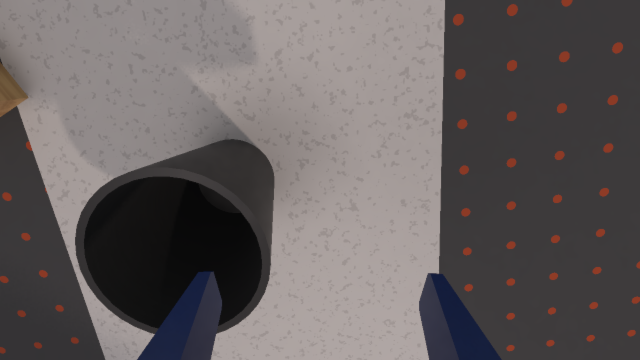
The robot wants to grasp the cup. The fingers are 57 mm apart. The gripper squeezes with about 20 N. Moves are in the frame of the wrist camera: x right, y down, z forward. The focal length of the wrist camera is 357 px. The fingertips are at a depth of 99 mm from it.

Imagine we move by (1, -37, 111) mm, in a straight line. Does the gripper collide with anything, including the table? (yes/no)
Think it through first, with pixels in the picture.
Path of the gripper's tip: (320, 287) to (321, 167)
Height above the table: 150 mm to 33 mm
After 43 mm, a finger hits the cup at (247, 220).
Answer: yes
